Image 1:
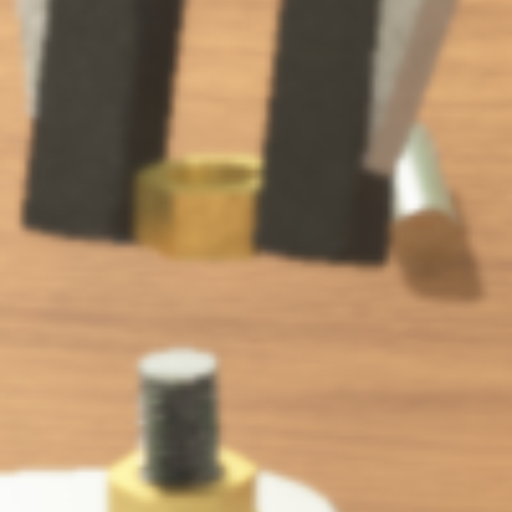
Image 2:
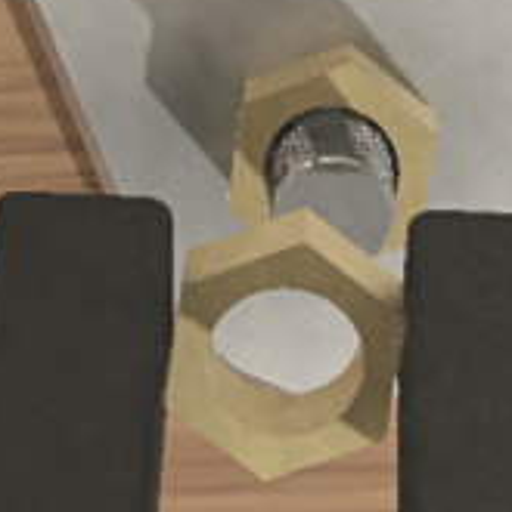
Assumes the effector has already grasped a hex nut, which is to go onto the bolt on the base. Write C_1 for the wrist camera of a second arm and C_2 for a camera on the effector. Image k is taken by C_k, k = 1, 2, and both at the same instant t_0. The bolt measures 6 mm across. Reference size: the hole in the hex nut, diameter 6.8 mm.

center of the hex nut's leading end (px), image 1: [213, 243]
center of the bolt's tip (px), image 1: [177, 364]
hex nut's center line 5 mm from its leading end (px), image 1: [212, 175]
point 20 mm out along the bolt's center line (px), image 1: [168, 94]
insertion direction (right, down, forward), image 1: [0.02, 0.98, 0.19]
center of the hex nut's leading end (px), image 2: [286, 323]
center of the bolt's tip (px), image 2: [332, 217]
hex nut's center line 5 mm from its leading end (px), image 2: [284, 362]
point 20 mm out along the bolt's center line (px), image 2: [334, 353]
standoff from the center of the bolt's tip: 8.4 mm
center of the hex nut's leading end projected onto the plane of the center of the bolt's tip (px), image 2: [287, 268]
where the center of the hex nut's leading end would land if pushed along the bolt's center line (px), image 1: [217, 355]

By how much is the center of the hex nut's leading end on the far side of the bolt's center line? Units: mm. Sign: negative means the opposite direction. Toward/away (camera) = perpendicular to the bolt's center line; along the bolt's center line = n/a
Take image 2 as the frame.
+2.5

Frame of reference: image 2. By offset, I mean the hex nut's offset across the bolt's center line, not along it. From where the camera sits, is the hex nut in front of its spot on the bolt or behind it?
behind

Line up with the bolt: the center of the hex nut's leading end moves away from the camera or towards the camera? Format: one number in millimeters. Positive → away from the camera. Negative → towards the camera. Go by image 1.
-1.6

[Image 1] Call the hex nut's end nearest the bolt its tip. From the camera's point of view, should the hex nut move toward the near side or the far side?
Toward the near side.
